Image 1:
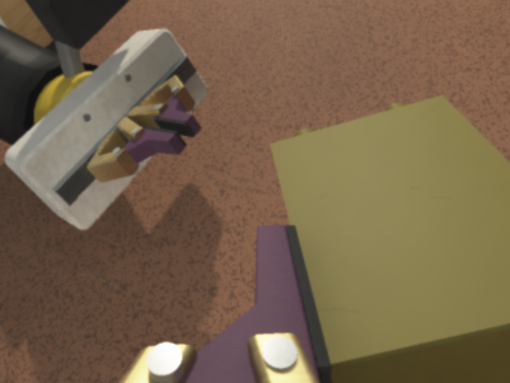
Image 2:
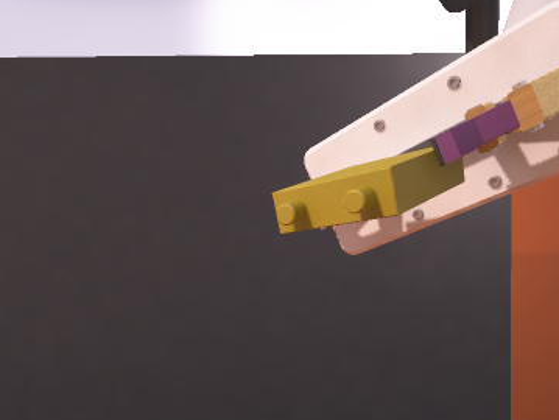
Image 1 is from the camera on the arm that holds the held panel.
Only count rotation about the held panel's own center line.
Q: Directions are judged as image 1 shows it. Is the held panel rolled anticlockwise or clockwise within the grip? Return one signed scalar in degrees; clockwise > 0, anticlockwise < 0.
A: -14.0
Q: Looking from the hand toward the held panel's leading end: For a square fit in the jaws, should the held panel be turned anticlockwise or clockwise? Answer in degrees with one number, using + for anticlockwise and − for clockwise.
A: -14.0
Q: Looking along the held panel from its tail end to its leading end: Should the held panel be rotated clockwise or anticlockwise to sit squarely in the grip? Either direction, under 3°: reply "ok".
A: Clockwise
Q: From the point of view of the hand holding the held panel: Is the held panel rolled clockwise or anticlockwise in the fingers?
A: Anticlockwise
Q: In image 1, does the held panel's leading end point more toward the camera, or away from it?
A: Away
